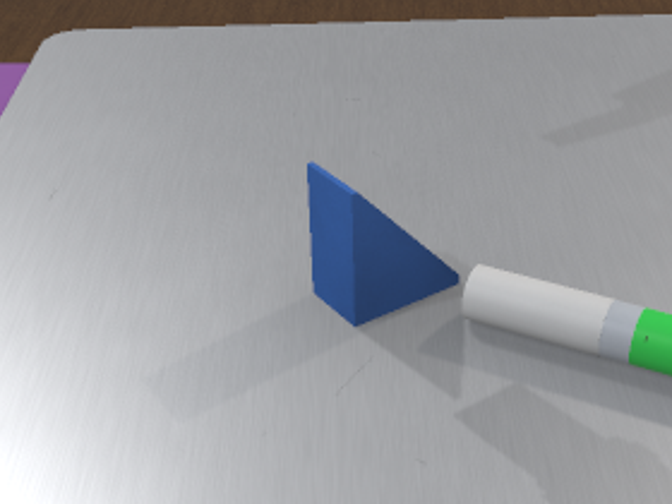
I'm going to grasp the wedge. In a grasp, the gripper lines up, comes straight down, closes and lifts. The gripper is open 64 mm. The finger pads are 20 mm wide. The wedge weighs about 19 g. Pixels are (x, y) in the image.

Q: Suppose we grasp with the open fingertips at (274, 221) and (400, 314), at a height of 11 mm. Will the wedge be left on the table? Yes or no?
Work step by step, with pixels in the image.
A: Way in: clear.
The fingers overlap it by 32 mm from their tips.
Width at the pads: 22 mm
Once gripped, the pads press on it head-on.
Weight: about 19 g
Center of mass: (370, 251), 10 mm horizontally from the middle of where it's gripped
The pads can hold that.
Answer: No
